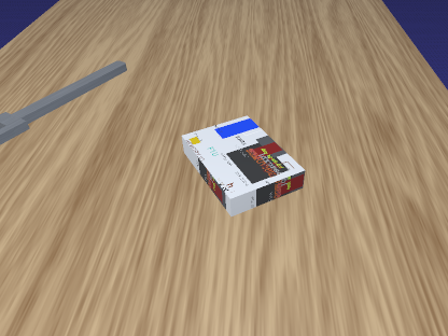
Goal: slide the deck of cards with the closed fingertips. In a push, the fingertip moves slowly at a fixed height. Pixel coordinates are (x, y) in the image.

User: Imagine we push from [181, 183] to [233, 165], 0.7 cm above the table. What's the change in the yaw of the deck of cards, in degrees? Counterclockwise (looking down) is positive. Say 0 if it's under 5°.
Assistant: 0
